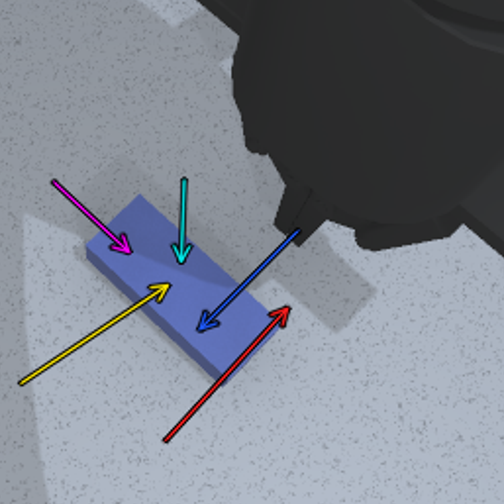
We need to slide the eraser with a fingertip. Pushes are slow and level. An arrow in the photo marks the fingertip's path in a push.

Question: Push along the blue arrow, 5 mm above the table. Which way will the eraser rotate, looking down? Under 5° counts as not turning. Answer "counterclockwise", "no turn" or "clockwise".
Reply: clockwise
